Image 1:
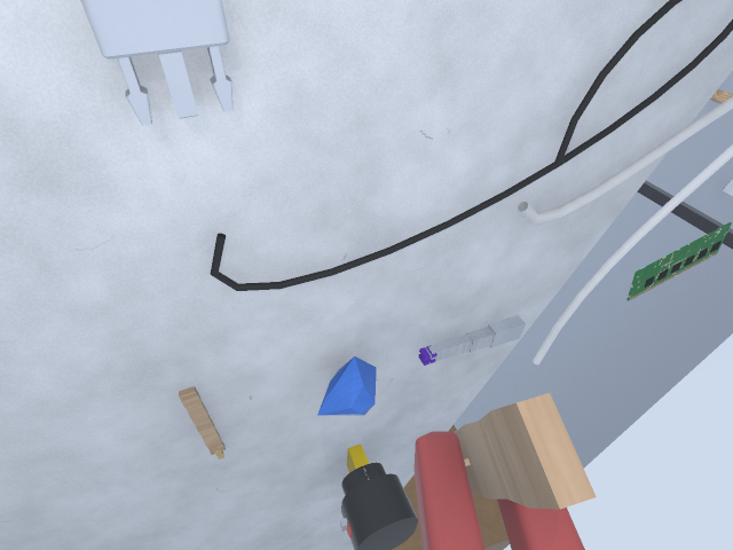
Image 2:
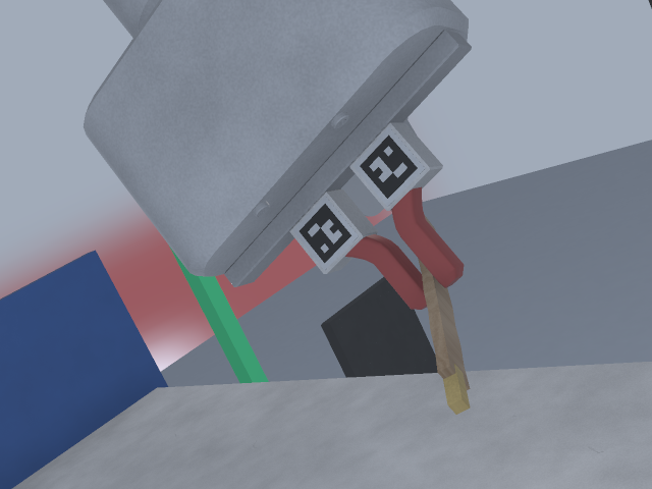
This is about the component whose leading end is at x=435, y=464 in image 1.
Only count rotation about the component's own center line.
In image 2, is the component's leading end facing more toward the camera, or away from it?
Toward
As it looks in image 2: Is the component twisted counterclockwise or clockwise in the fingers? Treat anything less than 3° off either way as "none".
Clockwise
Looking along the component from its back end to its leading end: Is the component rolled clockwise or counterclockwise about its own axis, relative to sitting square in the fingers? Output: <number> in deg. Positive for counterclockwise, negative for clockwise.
16
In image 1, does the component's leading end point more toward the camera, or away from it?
Away
